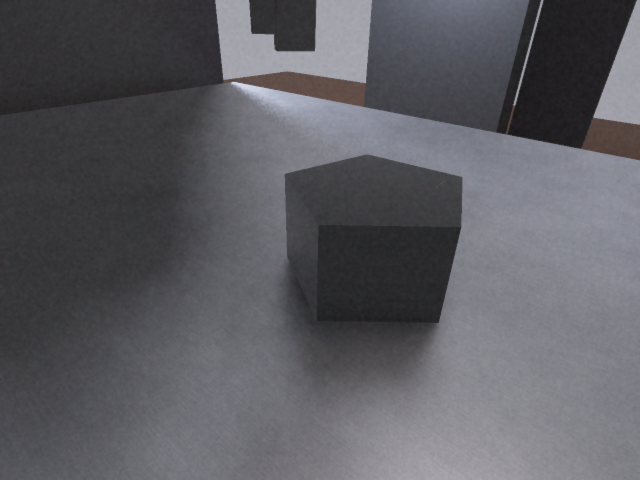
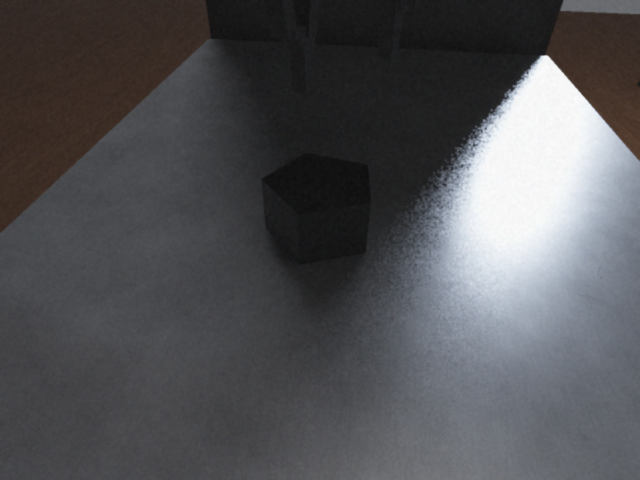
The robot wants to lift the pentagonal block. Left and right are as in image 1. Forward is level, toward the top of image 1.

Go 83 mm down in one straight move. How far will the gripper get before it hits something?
About 50 mm
